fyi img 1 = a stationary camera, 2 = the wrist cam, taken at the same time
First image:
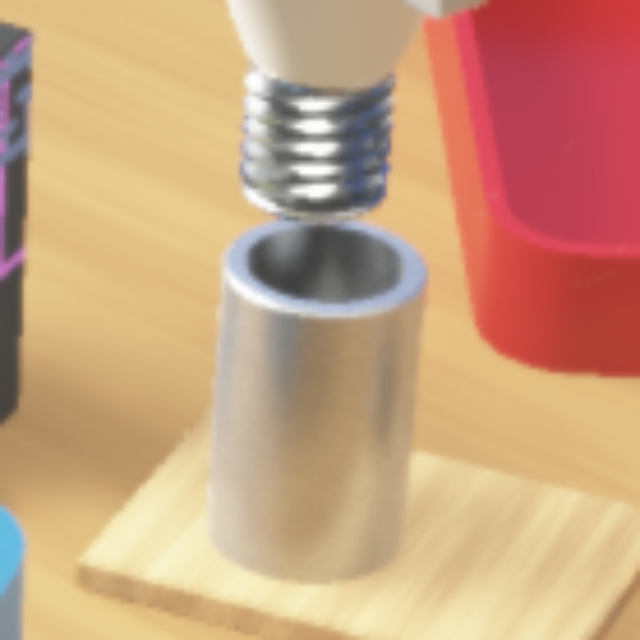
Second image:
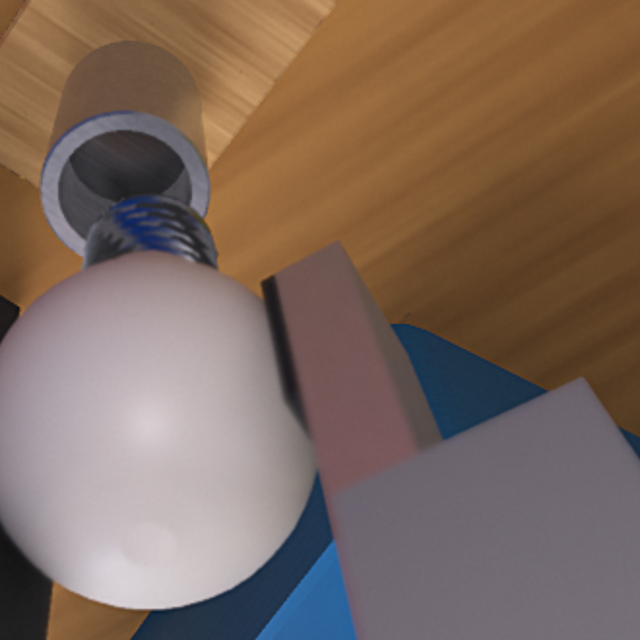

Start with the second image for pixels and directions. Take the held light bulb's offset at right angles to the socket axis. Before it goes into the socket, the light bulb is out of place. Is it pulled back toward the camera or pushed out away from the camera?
Pushed out
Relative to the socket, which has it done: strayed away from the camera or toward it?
away
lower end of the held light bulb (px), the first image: [312, 191]
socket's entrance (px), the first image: [325, 263]
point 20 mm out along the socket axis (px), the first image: [338, 104]
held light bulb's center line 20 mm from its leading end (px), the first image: [325, 27]
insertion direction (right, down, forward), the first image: [-0.04, 0.78, 0.62]
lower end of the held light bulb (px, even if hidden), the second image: [150, 251]
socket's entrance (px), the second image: [124, 193]
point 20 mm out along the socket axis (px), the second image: [120, 260]
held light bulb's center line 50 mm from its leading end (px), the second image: [148, 523]
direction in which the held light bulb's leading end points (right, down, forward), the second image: [0.00, -0.38, 0.92]
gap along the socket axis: 11.2 mm
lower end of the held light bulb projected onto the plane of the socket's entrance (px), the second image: [151, 213]
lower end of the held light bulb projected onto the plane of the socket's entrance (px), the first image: [305, 280]
